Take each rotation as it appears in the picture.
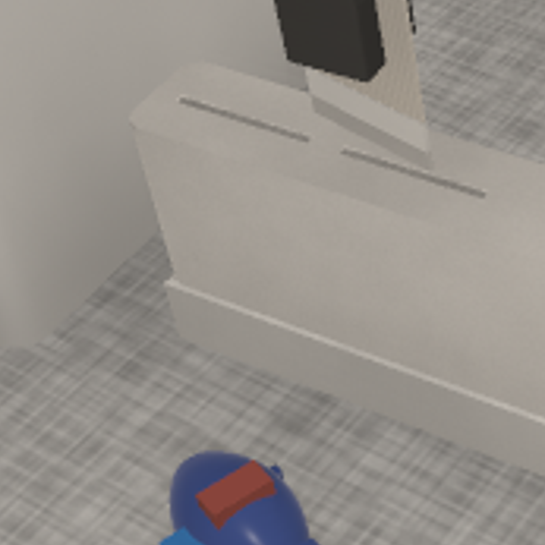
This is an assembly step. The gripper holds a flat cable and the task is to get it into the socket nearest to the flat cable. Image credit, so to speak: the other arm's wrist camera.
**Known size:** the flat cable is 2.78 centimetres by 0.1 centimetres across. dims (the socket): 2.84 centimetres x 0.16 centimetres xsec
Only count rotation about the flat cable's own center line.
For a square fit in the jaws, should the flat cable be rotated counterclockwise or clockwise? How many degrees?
12° counterclockwise
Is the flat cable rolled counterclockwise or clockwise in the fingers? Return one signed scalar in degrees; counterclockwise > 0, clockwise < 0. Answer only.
-12
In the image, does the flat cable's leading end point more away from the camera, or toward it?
Away
